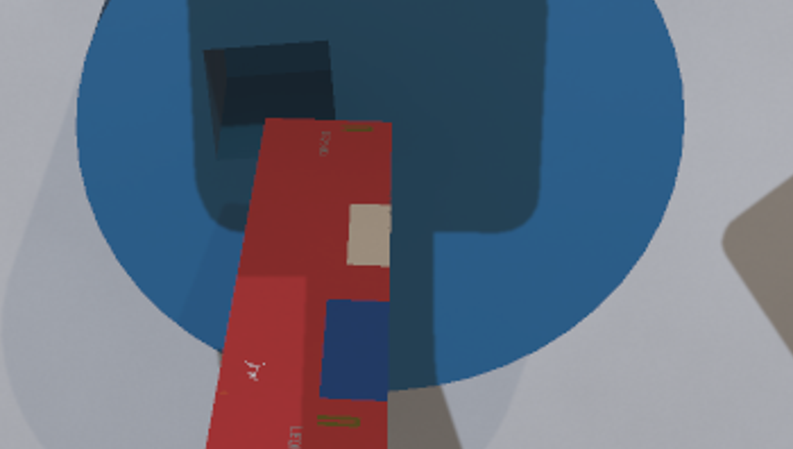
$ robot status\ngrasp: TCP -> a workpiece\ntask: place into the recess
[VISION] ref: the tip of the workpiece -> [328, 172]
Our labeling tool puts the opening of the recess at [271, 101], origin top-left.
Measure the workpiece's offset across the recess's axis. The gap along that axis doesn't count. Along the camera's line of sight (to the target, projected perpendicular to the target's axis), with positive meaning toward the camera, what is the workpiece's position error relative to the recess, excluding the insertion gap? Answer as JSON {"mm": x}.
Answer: {"mm": -4.9}

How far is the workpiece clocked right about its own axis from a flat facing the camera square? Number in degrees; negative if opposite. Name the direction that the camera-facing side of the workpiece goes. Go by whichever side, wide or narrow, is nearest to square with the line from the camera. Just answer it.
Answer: -4

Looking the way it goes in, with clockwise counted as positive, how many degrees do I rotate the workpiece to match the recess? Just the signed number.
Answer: -5

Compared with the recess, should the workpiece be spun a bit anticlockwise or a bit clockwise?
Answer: anticlockwise

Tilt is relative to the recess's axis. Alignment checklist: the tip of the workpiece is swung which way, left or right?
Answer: right

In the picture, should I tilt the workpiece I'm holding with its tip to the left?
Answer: Yes

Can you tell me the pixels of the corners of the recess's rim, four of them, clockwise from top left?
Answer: [202, 49], [328, 40], [338, 151], [216, 160]

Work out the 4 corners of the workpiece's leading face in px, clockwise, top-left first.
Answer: [270, 119], [387, 123], [384, 224], [270, 220]

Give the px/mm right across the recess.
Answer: 7.6

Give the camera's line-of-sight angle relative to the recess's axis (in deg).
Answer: 27 degrees

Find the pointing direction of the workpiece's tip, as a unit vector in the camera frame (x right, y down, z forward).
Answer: [0.07, -0.37, 0.93]

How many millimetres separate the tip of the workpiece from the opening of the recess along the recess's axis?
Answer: 9.7 mm

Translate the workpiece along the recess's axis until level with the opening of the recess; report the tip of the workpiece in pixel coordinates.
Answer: [327, 135]

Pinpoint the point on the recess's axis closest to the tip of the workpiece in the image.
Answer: [269, 137]
